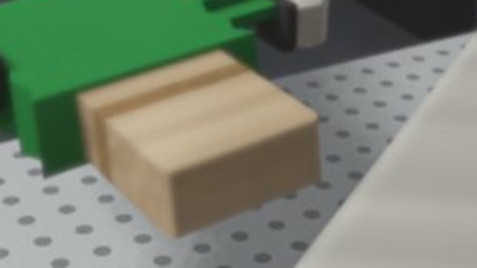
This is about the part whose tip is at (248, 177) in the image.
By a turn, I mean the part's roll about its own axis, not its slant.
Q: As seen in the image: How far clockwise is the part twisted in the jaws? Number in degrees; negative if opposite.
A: -7
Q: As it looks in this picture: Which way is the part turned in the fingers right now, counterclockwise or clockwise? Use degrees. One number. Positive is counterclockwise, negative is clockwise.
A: 7
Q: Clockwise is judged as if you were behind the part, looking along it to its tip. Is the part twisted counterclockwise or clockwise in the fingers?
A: clockwise
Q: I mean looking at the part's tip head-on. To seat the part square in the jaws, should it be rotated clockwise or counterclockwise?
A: clockwise
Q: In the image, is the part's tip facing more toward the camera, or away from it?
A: toward
